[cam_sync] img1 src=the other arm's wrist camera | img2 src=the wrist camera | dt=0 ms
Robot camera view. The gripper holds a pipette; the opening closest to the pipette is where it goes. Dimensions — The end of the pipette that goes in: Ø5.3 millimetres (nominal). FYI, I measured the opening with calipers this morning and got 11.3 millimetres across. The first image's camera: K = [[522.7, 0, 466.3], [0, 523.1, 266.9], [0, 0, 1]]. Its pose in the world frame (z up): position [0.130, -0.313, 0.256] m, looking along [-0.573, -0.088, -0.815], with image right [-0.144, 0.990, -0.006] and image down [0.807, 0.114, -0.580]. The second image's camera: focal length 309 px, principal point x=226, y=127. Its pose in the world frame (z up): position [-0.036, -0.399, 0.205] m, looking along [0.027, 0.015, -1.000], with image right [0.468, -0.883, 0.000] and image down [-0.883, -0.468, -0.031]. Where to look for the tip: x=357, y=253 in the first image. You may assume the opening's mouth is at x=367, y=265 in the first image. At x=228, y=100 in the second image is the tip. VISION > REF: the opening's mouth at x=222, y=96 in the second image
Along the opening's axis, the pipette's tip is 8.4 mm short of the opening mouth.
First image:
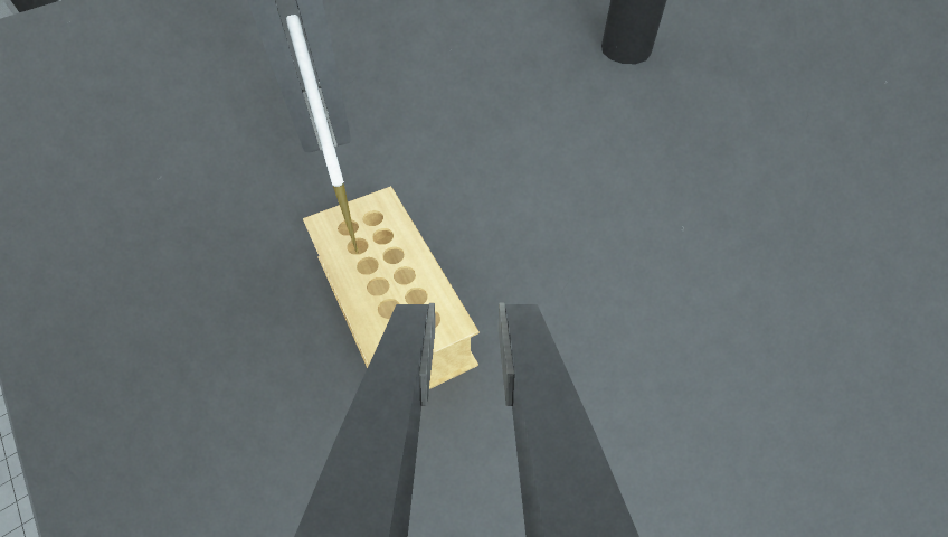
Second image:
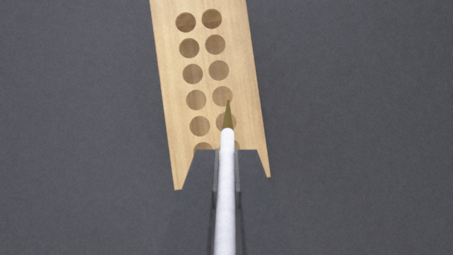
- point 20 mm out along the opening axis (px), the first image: x=361, y=241
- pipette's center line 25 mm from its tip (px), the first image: x=344, y=206
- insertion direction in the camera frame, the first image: [0.01, 0.58, 0.81]
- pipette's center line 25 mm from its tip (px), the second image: x=227, y=121
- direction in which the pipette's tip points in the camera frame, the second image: [0.01, -0.45, 0.89]
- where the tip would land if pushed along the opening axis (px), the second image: x=228, y=102
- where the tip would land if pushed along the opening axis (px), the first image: x=360, y=262

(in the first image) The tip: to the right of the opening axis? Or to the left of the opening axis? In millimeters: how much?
left, 3.2 mm

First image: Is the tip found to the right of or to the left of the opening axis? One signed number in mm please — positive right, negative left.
-3.2

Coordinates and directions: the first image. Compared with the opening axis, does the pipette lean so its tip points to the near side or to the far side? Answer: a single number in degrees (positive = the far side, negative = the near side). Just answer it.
-29

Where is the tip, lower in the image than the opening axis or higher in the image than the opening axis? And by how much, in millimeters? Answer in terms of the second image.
lower, 3.2 mm
